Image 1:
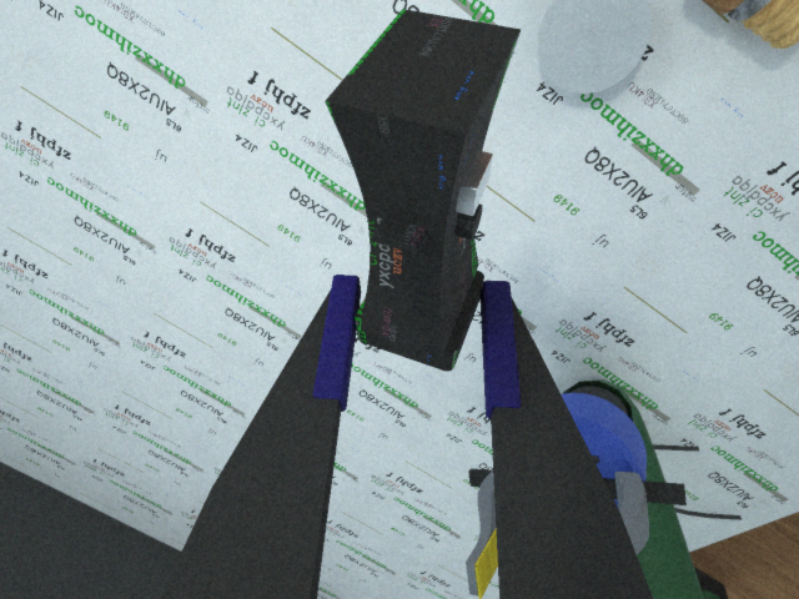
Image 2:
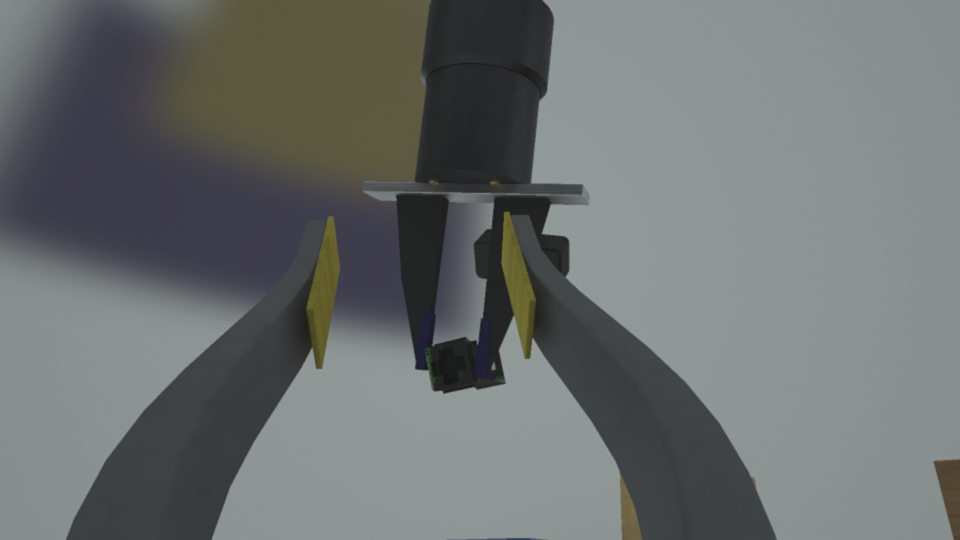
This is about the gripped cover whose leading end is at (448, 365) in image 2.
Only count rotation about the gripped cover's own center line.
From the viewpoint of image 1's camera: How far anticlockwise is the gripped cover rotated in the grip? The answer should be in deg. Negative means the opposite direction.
-18.6
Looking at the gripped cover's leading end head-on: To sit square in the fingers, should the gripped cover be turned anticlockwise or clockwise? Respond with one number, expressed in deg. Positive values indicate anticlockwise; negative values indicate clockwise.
-18.6
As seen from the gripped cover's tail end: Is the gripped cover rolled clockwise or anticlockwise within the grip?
clockwise
